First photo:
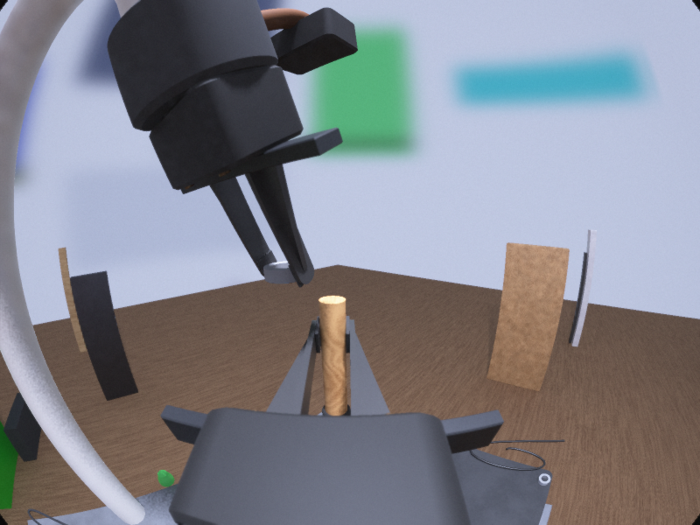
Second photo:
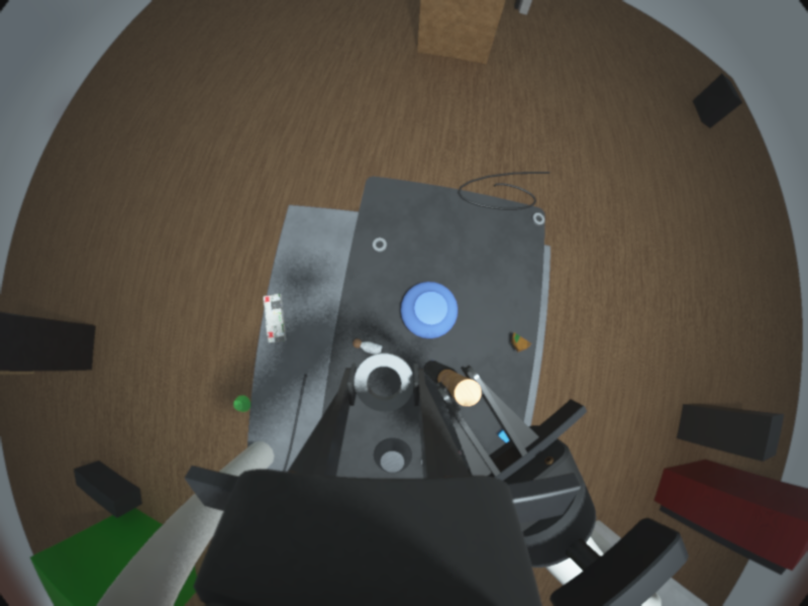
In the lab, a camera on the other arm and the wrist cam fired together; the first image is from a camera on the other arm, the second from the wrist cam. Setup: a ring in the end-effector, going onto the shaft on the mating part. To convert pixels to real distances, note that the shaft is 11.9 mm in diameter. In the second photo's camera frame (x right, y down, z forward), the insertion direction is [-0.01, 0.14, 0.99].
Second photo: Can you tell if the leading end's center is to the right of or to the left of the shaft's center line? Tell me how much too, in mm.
Left, 36.3 mm

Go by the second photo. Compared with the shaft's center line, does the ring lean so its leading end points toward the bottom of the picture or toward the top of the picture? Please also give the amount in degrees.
Up, 3°

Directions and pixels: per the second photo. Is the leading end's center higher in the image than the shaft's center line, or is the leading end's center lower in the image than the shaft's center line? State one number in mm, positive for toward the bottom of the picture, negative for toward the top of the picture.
-6.6
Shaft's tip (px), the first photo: [332, 299]
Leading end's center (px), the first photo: [286, 277]
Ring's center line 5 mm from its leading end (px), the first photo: [285, 268]
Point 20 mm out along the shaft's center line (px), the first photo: [331, 254]
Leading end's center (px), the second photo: [384, 380]
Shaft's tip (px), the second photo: [467, 393]
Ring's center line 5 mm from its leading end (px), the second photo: [384, 382]
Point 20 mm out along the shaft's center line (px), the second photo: [479, 400]
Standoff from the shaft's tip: 4.4 mm
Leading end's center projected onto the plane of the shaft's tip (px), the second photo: [385, 379]
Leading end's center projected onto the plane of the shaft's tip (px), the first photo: [286, 285]

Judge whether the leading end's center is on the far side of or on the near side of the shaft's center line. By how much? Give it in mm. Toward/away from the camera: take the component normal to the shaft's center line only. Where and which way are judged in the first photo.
Far side, 29.6 mm

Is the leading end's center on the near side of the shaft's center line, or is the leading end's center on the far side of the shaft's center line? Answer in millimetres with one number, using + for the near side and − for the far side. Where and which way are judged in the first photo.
-29.6

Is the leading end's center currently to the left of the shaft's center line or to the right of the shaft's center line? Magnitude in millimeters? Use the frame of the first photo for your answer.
Left, 22.0 mm
